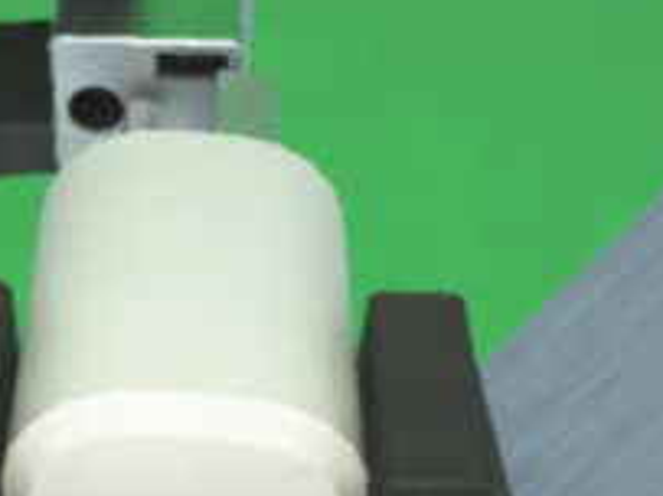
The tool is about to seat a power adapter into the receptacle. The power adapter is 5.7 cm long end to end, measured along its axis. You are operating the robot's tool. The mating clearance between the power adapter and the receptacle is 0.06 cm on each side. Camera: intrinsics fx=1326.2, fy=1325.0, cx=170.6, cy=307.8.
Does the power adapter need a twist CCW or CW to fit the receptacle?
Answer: It needs a 4.1° twist CCW.
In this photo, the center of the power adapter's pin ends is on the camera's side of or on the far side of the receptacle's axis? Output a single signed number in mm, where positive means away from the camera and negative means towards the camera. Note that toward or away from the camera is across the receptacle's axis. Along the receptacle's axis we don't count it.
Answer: -0.3
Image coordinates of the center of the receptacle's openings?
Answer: [146, 111]
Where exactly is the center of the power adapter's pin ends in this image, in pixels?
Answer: [194, 117]
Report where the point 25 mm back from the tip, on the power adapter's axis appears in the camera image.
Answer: [190, 266]
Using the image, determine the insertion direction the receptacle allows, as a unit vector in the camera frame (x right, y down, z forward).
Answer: [0.03, -0.71, 0.70]
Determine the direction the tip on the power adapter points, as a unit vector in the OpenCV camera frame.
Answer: [0.03, -0.71, 0.70]
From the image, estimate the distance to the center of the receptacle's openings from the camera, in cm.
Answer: 15.6 cm
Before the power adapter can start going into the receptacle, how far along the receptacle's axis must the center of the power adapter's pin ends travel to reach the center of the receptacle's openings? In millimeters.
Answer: 1.3 mm
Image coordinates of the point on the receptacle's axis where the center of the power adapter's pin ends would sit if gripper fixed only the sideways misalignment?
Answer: [145, 117]
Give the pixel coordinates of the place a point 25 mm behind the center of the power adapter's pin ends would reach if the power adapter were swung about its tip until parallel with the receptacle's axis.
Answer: [190, 266]
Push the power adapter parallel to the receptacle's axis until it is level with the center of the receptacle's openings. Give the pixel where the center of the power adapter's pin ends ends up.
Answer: [194, 111]
